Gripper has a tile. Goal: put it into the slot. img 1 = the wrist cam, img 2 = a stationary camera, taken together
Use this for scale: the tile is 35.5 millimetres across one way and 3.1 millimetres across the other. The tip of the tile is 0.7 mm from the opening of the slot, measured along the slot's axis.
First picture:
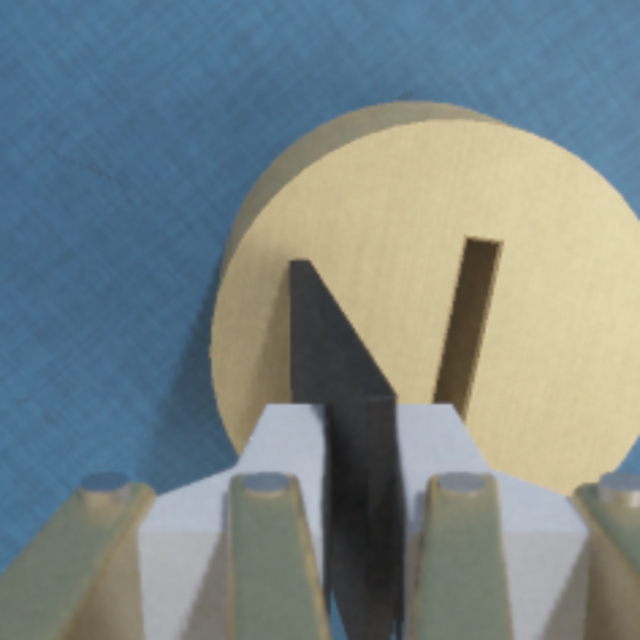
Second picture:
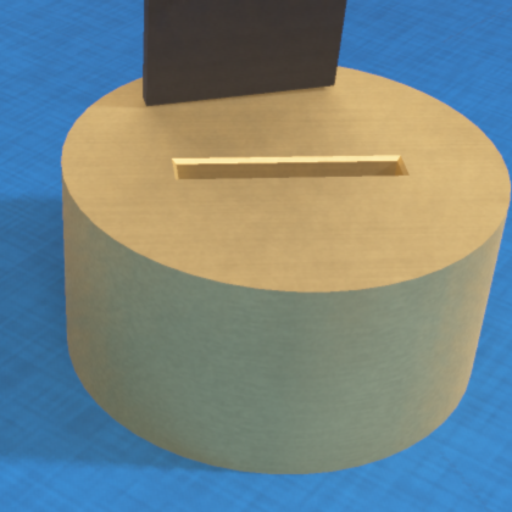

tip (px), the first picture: (300, 366)
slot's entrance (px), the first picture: (459, 354)
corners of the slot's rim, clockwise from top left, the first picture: (467, 239), (500, 244), (453, 461), (422, 457)
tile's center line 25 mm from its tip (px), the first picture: (328, 431)
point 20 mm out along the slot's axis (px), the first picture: (487, 399)
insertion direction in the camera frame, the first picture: [-0.08, -0.29, 0.95]
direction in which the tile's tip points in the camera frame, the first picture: [-0.20, -0.31, 0.93]
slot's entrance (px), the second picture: (290, 167)
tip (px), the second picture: (239, 91)
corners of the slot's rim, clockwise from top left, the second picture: (176, 160), (397, 157), (404, 173), (178, 177)
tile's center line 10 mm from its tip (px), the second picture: (243, 44)
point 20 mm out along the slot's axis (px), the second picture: (301, 56)
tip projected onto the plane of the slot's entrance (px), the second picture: (239, 95)
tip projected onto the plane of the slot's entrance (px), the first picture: (299, 365)
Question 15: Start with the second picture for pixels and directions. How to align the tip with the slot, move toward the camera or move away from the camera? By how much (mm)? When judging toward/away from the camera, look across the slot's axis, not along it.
toward, 24.0 mm
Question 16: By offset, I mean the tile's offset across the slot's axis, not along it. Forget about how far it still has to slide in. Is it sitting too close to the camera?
No
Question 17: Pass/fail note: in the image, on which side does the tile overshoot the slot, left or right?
Left
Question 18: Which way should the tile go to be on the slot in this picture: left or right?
right
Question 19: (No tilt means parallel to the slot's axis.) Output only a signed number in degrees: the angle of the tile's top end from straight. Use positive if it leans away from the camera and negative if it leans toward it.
-7
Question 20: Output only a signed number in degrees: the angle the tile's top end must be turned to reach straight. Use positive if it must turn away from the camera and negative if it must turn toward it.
7
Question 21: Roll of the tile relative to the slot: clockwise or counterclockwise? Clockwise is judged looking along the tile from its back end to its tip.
counterclockwise
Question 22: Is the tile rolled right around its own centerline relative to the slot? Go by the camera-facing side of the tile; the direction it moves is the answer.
yes
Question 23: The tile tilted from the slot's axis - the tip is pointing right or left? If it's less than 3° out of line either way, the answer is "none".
none
